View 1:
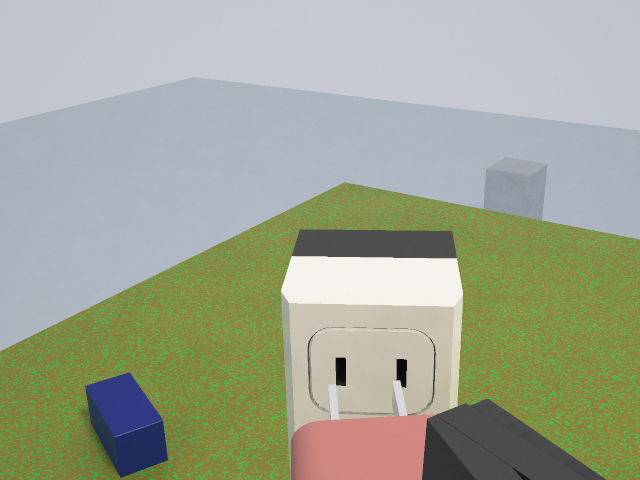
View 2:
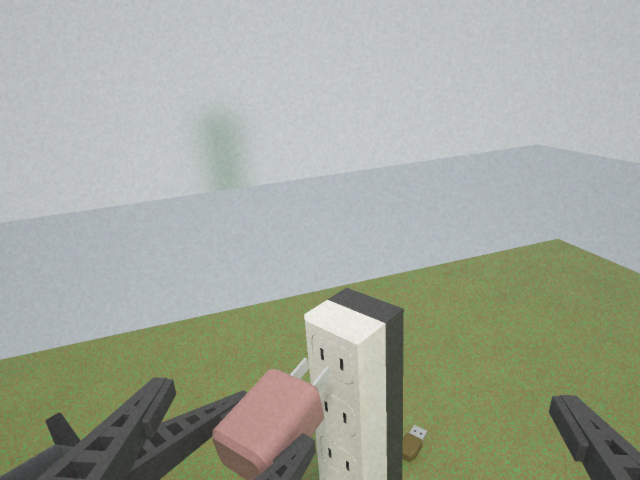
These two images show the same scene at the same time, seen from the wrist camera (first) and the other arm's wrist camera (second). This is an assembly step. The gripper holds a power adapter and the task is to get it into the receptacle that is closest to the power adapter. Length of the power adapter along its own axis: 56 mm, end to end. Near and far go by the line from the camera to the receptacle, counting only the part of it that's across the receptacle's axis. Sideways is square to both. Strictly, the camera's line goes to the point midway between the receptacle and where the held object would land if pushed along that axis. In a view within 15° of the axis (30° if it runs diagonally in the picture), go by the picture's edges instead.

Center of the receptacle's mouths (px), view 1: (371, 372)
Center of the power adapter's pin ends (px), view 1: (364, 393)
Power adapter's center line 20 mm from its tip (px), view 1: (375, 470)
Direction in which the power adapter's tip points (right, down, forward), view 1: [-0.05, -0.50, 0.86]
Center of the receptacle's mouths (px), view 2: (331, 359)
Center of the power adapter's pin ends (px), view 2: (318, 366)
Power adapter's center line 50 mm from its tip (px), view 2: (248, 451)
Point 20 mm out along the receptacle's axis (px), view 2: (303, 381)
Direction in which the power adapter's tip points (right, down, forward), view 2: [0.56, -0.46, 0.69]
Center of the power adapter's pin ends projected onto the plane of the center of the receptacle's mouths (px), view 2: (329, 357)
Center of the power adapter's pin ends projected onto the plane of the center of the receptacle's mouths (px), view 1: (365, 369)

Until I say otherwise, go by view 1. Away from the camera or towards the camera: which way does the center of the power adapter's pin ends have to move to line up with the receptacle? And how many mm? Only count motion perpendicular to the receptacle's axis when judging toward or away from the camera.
Away, 1 mm

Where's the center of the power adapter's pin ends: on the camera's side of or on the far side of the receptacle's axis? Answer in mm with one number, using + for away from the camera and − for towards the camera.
-1

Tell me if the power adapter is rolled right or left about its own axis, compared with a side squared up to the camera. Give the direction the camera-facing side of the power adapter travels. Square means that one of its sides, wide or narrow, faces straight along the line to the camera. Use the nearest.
Right

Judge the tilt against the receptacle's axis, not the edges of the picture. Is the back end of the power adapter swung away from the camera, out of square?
Yes

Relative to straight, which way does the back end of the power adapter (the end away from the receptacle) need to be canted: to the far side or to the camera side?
Camera side
